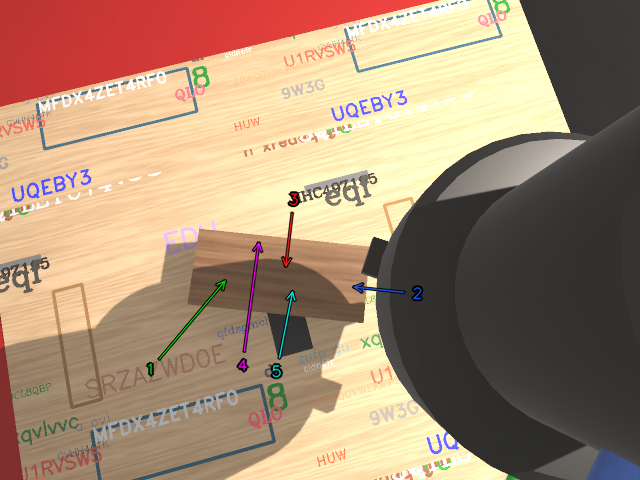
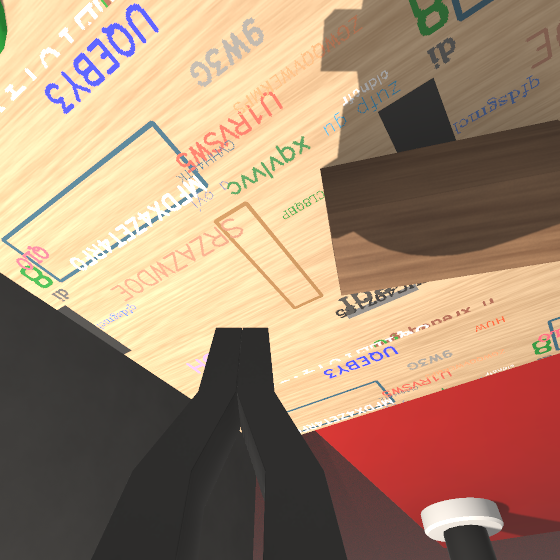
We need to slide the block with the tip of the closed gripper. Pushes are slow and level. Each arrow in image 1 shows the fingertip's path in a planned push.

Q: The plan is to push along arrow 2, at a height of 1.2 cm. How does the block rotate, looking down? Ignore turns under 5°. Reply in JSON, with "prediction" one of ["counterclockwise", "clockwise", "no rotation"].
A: {"prediction": "no rotation"}
